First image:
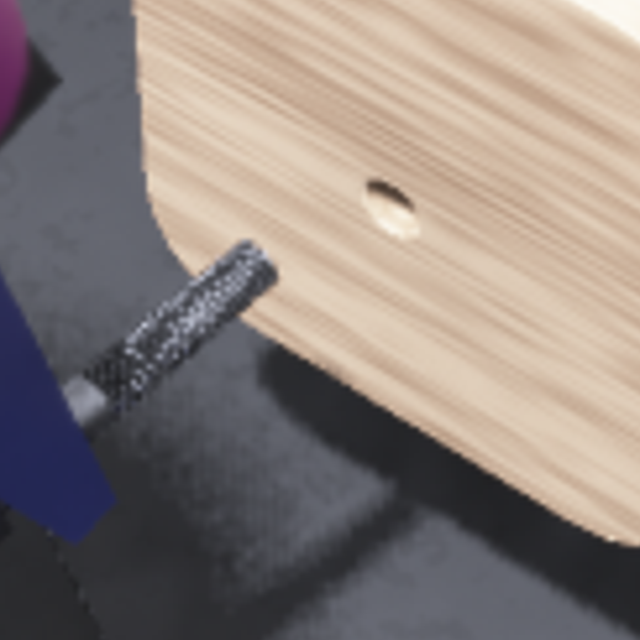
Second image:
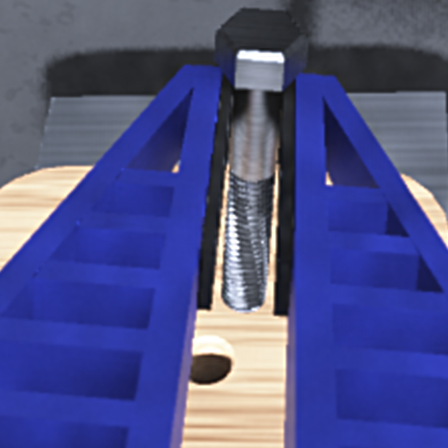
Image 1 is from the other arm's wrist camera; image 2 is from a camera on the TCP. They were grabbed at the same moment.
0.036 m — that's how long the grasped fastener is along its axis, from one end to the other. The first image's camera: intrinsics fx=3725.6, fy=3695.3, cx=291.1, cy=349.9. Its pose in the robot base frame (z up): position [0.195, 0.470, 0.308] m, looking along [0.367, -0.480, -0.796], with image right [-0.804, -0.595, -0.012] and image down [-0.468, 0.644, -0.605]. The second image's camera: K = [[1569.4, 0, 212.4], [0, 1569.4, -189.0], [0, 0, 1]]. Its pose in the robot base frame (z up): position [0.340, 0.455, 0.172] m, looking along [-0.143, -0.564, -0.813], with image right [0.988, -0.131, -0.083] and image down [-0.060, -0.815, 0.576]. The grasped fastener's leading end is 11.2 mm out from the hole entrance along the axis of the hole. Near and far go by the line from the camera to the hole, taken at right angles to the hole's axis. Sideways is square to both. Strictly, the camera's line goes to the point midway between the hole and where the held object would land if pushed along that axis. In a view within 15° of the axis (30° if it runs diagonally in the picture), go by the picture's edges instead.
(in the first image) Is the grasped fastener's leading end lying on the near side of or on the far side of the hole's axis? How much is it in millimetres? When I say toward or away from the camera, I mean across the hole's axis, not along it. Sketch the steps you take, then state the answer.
The first image: tip at (260, 260), hole at (390, 208)
The second image: tip at (243, 296), hole at (206, 360)
Let g be the gap along the axis, d the offset away from the first image's camera, and s the offset to the right in the first image
s ≈ -4.6 mm
In the first image it looks 10.8 mm out along the axis: 0.86 g + 0.51 d = 10.8
In the second image it looks 5.0 mm across the axis (right is positive): 0.64 d - 0.77 s = 5.0
Solving: g = 11.2 mm, d = 2.3 mm
So: Far side, 2.3 mm
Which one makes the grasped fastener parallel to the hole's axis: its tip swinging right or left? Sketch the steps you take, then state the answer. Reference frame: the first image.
Tip at (260, 260)
20 mm back along its center line: (85, 407)
If it were straight, that would be at (107, 411)
The difference has a component of 18.7 px left
At about 12.23 px/mm, that's 18.7 / 12.23 = 1.5 mm
Its back end leans asin(1.5 / 20) = 4° that way, so its tip points right
So: Left
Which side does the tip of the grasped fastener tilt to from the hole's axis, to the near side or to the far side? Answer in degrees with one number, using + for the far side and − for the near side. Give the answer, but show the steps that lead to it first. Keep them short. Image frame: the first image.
If it were straight, the grasped fastener would be seen about 61° from end-on
It's seen about 70° from end-on
Its back end leans 70 - 61 = 9° to the far side, so its tip points to the near side
So: -9
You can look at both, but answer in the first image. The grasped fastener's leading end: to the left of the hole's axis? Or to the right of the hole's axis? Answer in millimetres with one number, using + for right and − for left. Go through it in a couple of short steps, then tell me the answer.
Tip at (260, 260), hole at (390, 208)
Gap along the axis ≈ 11.2 mm
Pushed straight in, it lands at (342, 179)
Its miss has a component of 54.0 px left
Scale that way ≈ 11.75 px/mm
Offset = 54.0 / 11.75 = 4.6 mm
So: -4.6
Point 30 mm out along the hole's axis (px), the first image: (165, 433)
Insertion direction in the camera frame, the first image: [0.62, -0.63, 0.47]
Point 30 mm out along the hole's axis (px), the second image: (175, 177)
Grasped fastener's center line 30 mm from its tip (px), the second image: (258, 78)
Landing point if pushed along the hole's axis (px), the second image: (252, 360)
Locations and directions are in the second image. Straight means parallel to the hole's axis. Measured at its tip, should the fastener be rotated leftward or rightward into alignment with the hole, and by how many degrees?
Rightward, 9°
